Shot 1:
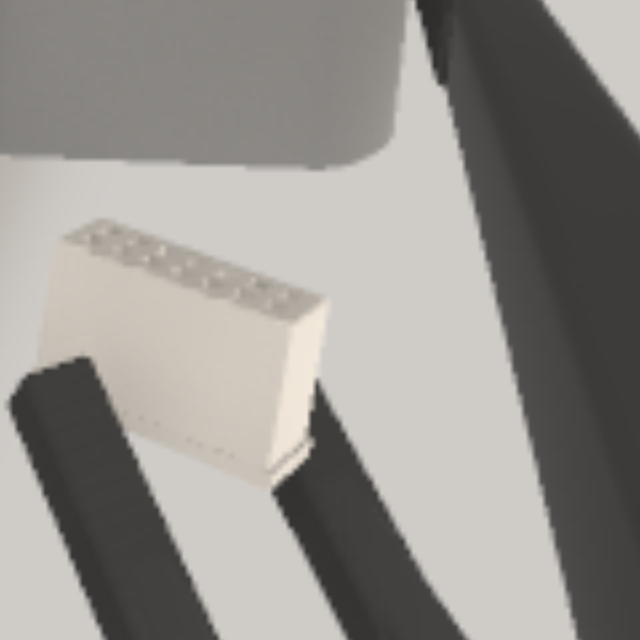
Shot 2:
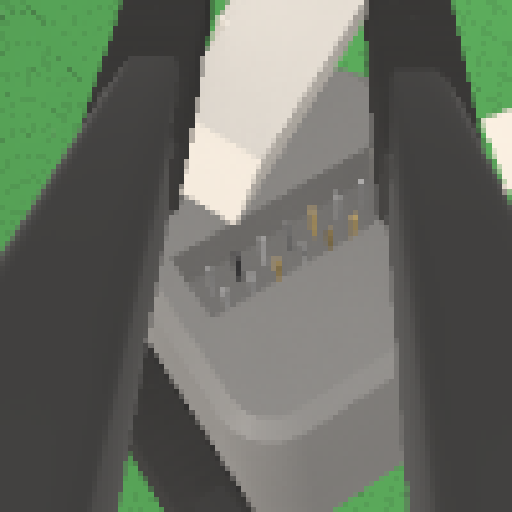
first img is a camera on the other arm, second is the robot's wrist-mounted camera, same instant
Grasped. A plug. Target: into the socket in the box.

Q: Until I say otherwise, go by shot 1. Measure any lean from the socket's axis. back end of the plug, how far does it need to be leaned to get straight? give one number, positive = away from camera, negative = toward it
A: +17°
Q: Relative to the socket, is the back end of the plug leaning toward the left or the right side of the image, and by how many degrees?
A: Toward the left side, 6 degrees
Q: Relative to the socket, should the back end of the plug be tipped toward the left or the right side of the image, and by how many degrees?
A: Toward the right side, 6 degrees
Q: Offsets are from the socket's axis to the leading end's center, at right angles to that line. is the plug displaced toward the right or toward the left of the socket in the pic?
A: toward the right
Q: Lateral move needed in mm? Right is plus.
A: -2.3 mm
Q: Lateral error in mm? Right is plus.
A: 2.3 mm
